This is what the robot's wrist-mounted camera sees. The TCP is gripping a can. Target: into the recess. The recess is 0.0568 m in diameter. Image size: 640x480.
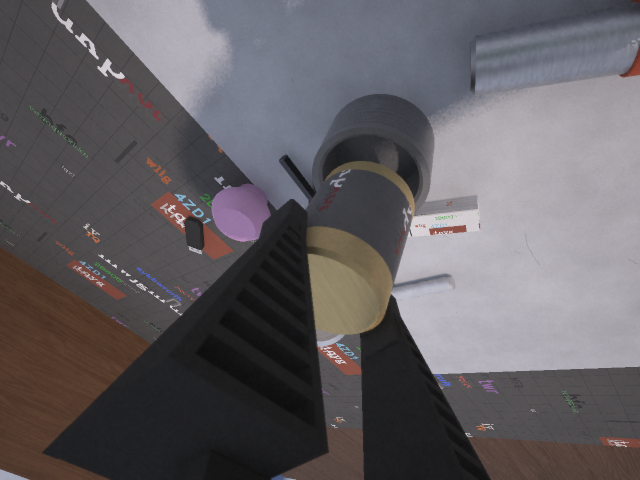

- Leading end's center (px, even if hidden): [366, 202]
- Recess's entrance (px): [368, 182]
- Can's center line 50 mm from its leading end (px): [338, 263]
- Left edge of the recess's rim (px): [321, 169]

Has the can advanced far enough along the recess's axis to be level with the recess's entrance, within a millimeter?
No
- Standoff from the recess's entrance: 16.8 mm
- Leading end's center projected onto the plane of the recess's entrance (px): [372, 184]

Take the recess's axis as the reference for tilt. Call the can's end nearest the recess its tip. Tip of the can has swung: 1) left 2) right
2

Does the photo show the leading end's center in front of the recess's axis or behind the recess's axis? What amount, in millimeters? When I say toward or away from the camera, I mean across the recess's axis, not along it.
Behind, 0.8 mm

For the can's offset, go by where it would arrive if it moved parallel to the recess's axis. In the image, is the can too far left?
No

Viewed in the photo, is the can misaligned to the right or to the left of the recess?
Right

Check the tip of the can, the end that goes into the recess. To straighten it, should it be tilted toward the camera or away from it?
Toward the camera

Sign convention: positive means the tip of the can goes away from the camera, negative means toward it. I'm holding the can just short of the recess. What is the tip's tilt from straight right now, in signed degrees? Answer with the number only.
4
